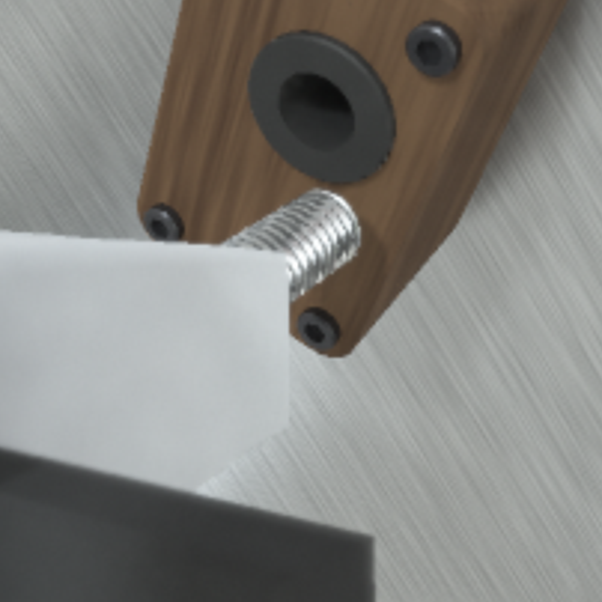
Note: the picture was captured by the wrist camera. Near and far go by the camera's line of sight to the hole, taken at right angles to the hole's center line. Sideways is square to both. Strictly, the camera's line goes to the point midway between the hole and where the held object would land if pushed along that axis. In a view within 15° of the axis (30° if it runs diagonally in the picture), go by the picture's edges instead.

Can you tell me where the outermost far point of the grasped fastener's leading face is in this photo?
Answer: [307, 244]
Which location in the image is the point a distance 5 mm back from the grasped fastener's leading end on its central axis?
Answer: [305, 241]
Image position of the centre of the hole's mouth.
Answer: [315, 112]
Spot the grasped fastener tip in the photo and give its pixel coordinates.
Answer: [328, 225]
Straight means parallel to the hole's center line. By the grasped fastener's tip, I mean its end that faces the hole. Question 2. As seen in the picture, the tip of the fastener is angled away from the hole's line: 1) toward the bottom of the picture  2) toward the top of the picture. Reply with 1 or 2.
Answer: 1
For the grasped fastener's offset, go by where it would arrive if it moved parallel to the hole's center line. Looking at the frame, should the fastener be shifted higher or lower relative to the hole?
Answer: Higher
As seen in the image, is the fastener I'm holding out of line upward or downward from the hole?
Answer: downward
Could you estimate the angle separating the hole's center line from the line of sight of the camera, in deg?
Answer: 43
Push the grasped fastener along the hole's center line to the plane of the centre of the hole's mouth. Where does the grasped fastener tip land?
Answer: [349, 203]
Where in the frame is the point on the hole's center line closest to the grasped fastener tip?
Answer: [293, 132]
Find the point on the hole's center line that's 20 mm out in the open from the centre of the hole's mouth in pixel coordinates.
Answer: [221, 196]
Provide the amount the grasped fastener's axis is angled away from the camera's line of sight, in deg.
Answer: 42
